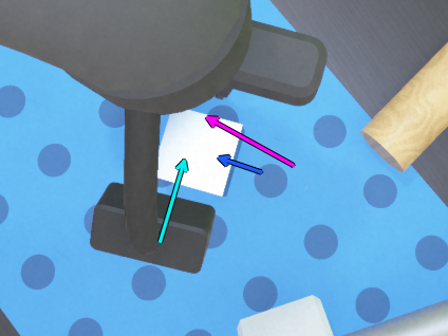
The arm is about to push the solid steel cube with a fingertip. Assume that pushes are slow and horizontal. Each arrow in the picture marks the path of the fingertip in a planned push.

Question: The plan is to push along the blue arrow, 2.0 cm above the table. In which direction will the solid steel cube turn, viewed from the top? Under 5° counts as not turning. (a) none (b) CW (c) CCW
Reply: a
